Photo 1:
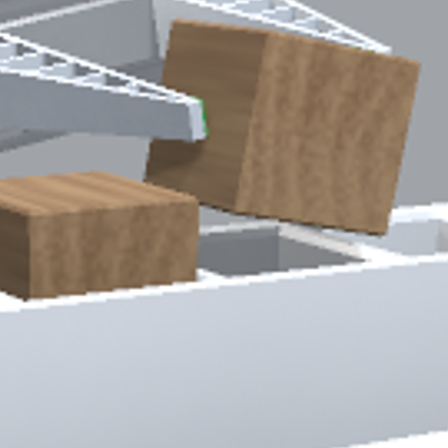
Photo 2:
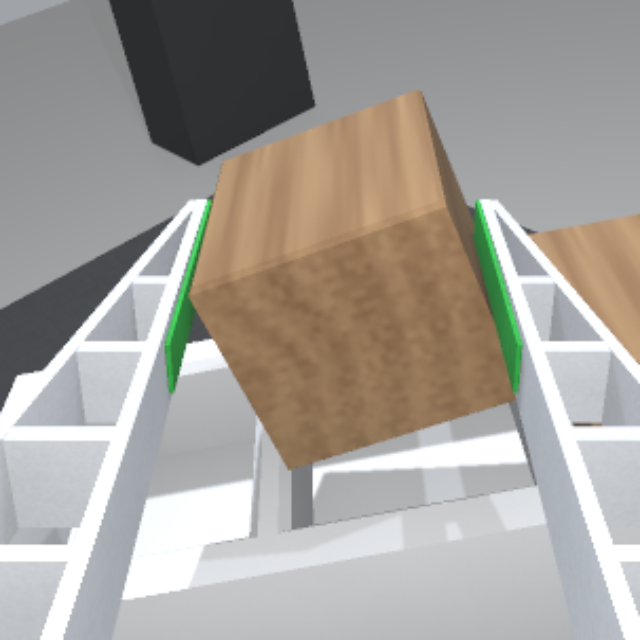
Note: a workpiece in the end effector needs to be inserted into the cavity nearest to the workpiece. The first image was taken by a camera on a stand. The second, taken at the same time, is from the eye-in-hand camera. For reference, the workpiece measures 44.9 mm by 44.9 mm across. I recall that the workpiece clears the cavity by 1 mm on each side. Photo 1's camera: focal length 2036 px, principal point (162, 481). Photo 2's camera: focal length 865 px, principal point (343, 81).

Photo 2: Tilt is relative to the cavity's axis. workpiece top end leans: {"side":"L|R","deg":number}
{"side":"L","deg":11}
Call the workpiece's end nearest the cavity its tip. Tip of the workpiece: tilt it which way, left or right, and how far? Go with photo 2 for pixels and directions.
11° to the left
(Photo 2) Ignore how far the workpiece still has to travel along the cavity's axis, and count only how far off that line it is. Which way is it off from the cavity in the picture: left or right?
Right
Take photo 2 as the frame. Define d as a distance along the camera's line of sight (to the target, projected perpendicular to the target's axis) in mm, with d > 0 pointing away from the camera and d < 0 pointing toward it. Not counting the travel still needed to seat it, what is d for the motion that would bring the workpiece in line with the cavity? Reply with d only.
-3.3
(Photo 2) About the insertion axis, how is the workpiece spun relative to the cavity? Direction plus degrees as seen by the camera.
CW 3°
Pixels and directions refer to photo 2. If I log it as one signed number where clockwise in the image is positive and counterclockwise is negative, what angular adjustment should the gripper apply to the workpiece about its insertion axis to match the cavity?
-3°
